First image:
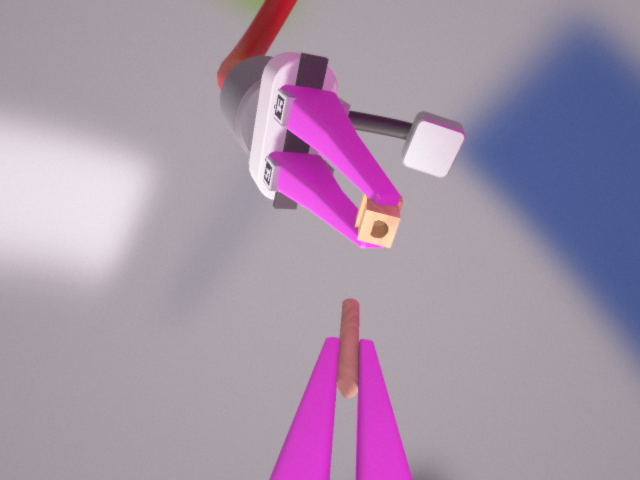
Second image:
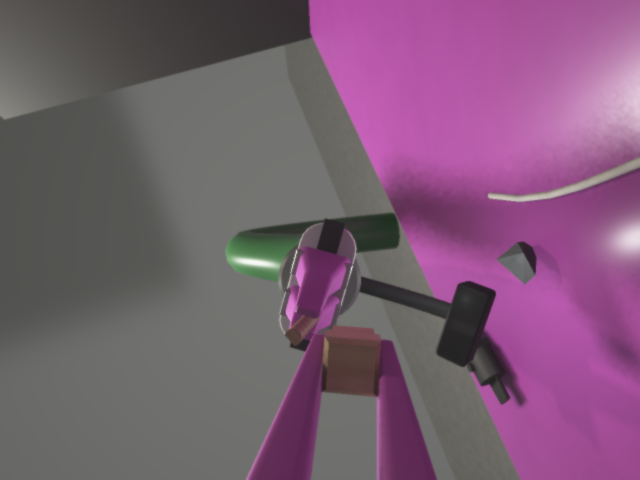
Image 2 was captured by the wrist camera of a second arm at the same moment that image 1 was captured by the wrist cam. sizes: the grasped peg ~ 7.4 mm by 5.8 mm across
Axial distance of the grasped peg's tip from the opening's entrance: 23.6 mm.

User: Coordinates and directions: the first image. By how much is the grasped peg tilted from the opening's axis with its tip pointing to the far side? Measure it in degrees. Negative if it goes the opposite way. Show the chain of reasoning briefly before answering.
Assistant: Tip at [350, 306]
30 mm back along its center line: [347, 353]
If it were straight, that would be at [346, 358]
The difference has a component of 5.0 px to the near side
At about 2.24 px/mm, that's 5.0 / 2.24 = 2.2 mm
Its back end leans asin(2.2 / 30) = 4° that way, so its tip points to the far side
=> 4

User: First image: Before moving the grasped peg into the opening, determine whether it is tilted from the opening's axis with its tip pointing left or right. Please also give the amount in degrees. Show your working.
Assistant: Tip at [350, 306]
30 mm back along its center line: [347, 353]
If it were straight, that would be at [346, 358]
The difference has a component of 1.6 px right
At about 2.94 px/mm, that's 1.6 / 2.94 = 0.5 mm
Its back end leans asin(0.5 / 30) = 1° that way, so its tip points left
=> 1° left

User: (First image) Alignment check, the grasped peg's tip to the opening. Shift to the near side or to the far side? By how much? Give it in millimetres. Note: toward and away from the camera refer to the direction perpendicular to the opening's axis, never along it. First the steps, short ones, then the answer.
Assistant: The first image: tip at [350, 306], opening at [378, 229]
The second image: tip at [293, 337], opening at [352, 346]
Let g be the gap along the axis, d the offset away from the first image's camera, and s the offset to the right in the first image
s ≈ -10.4 mm
In the first image it looks 30.7 mm out along the axis: 0.44 g + 0.9 d + 0.06 s = 30.7
In the second image it looks -25.1 mm across the axis (right is positive): -0.97 d + 0.23 s = -25.1
Solving: g = 23.3 mm, d = 23.4 mm
=> 23.4 mm to the near side

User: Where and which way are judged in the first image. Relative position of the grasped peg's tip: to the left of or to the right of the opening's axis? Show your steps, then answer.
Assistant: Tip at [350, 306], opening at [378, 229]
Gap along the axis ≈ 23.6 mm
Pushed straight in, it lands at [353, 275]
Its miss has a component of 23.9 px left
Scale that way ≈ 2.3 px/mm
Offset = 23.9 / 2.3 = 10.4 mm
=> left

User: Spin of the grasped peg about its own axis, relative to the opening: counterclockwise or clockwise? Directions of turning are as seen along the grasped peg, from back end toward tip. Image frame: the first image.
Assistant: counterclockwise
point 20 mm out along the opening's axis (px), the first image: [379, 252]
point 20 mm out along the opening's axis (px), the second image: [353, 333]
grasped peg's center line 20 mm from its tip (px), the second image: [302, 326]
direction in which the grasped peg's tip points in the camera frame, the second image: [-0.17, 0.02, -0.99]
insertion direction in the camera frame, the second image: [-0.09, 0.03, -1.00]
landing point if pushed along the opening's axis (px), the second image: [283, 353]

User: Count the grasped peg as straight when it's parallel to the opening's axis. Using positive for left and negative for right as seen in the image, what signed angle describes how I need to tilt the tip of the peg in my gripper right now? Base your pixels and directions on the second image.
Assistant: -4°

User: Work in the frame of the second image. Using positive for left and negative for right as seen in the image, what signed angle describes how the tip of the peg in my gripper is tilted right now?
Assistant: 4°
